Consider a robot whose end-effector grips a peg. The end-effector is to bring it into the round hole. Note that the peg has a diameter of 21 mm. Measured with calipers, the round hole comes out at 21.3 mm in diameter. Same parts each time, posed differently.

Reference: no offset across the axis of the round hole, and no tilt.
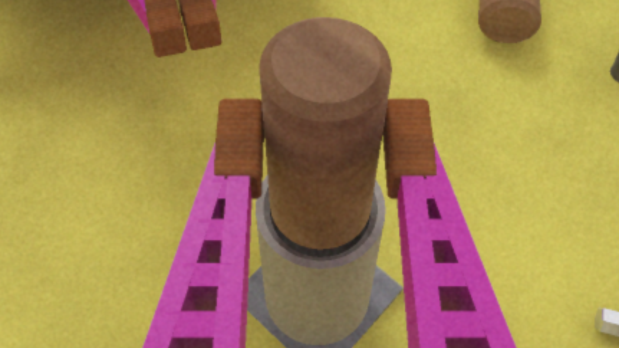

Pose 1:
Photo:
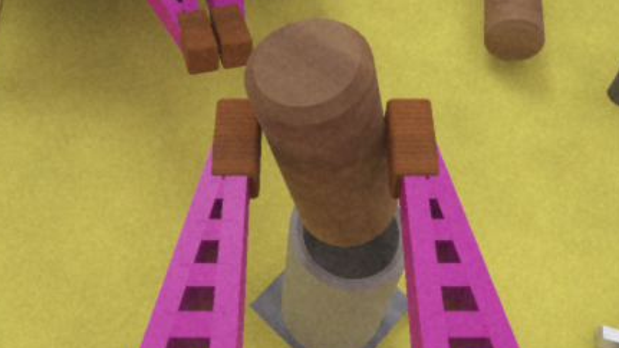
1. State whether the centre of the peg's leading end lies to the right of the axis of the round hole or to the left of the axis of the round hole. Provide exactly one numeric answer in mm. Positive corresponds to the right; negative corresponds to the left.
-2
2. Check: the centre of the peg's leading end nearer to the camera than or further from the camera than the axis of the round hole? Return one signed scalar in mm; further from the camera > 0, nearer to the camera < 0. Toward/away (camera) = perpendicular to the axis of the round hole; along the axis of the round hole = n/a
1
